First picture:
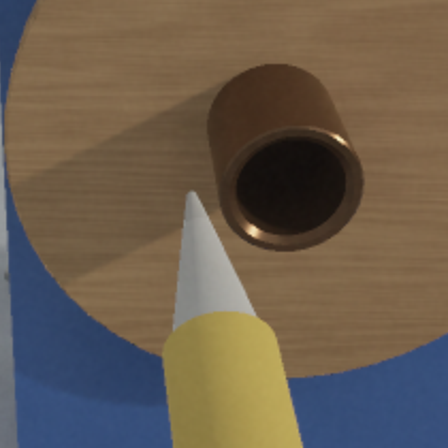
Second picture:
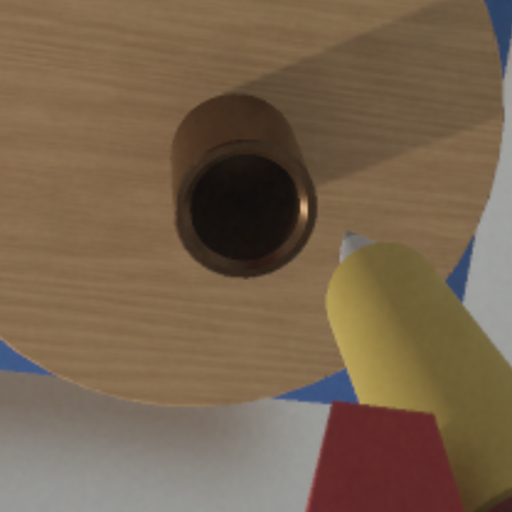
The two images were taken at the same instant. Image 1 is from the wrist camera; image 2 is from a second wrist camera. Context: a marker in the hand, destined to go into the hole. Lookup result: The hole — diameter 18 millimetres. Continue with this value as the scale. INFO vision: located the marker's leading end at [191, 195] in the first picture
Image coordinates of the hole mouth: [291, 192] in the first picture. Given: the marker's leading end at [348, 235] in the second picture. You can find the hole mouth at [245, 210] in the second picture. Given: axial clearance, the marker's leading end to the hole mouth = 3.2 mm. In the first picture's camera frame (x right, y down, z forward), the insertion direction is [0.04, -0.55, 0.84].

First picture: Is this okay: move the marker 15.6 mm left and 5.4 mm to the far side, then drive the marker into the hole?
Not yet. That move goes the wrong way. Swing the marker's back end 9° to the near side, pivoting on its leading end. Shift the marker 15.6 mm right and 5.4 mm to the far side. Then push it straight in.
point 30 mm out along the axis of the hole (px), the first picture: [323, 297]
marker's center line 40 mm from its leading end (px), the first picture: [225, 384]
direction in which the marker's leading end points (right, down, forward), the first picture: [-0.02, -0.67, 0.75]
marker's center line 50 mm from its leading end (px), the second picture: [409, 344]
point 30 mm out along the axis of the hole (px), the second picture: [264, 295]
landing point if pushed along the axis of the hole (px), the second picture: [344, 227]
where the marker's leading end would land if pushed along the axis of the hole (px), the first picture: [190, 185]

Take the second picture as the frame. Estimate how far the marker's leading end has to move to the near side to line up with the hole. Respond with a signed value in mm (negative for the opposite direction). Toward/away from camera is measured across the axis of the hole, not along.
8.2

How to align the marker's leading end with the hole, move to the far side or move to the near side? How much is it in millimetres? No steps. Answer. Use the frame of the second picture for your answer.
near side, 8.2 mm
